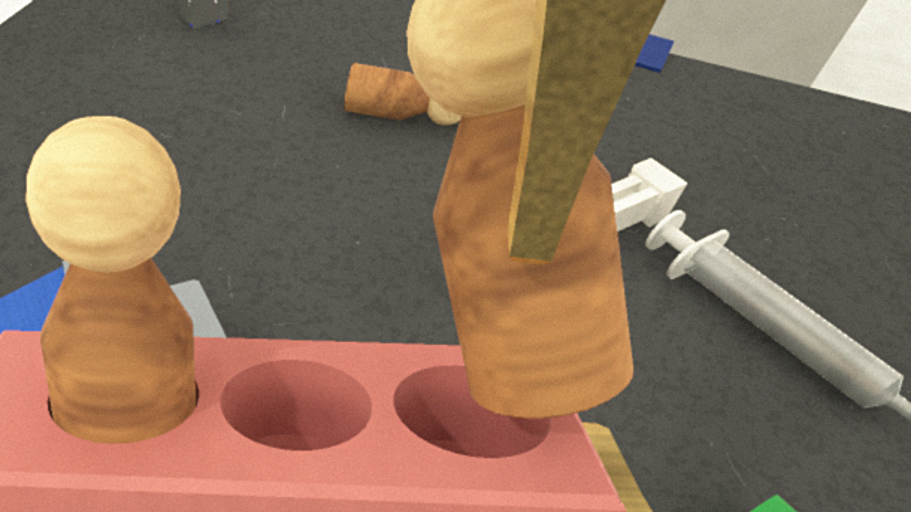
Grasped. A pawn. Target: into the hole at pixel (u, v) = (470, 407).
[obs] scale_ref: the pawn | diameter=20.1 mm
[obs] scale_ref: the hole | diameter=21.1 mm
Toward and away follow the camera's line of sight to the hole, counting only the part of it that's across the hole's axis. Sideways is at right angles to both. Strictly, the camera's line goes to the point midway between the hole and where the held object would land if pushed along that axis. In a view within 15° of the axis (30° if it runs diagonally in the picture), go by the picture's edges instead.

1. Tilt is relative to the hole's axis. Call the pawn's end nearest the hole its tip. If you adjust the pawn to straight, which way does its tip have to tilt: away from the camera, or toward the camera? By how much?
Away from the camera, 3 degrees
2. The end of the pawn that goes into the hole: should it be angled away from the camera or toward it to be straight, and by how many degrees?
Away from the camera, 3°
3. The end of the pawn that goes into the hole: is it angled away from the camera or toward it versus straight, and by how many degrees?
Toward the camera, 3°
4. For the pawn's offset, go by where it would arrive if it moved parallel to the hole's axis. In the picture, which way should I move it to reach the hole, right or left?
left
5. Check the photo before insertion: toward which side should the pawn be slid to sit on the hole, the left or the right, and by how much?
The left, 8.8 mm
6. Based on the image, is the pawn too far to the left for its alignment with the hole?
No
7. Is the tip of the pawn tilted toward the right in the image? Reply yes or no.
yes
